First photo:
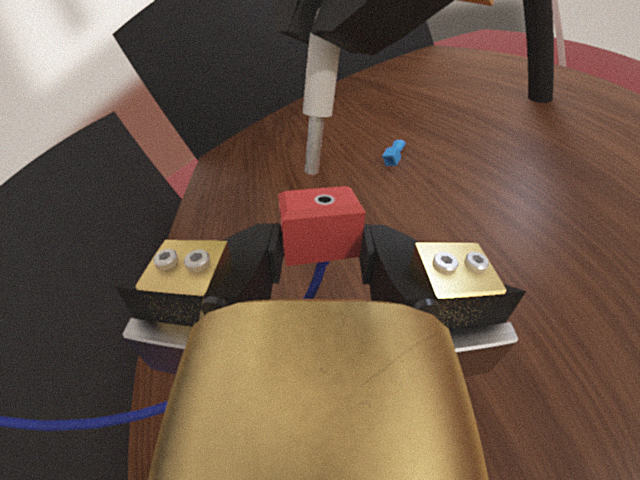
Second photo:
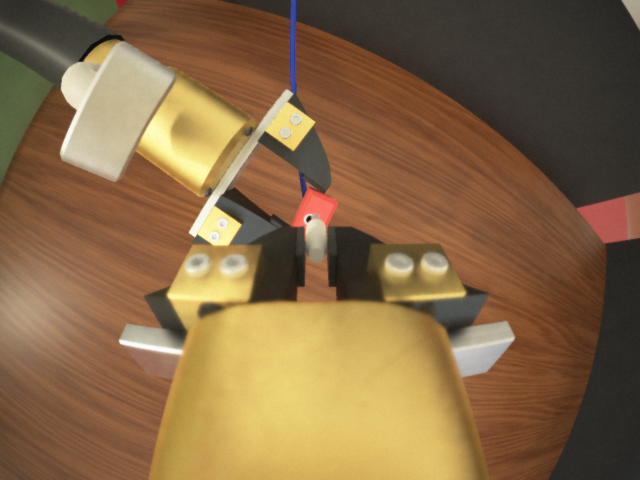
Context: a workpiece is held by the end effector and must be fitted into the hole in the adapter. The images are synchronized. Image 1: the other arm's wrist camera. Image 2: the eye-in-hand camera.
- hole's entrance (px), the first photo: [324, 199]
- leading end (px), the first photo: [311, 173]
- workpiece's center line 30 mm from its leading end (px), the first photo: [322, 69]
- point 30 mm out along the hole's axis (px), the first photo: [326, 101]
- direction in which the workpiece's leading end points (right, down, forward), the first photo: [-0.10, 0.77, 0.63]
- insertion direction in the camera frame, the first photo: [-0.01, 0.78, 0.62]
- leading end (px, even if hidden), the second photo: [315, 216]
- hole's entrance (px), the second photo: [310, 219]
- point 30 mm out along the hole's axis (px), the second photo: [313, 235]
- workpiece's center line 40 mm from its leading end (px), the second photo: [316, 248]
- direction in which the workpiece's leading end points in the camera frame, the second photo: [-0.02, -0.34, 0.94]
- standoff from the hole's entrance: 0.0090 m
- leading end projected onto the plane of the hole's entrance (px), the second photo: [314, 213]
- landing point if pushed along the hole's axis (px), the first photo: [311, 199]
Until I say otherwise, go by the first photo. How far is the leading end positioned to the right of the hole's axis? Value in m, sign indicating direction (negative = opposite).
-0.0040
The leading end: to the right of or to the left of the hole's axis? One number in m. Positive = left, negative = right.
0.0040
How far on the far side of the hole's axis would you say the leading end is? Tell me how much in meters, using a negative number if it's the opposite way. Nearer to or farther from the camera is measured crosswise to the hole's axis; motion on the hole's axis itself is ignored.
-0.0002
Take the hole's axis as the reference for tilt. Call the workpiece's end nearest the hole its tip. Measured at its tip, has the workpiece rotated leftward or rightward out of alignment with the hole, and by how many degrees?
Leftward, 5.1°
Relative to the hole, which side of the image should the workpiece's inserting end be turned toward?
Right
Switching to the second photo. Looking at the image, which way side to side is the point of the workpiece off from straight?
Right
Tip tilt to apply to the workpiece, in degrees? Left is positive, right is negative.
+3.7°
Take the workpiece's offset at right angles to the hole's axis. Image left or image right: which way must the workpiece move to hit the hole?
Image left
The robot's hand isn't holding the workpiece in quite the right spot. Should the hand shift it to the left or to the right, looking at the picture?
It should shift it to the left.
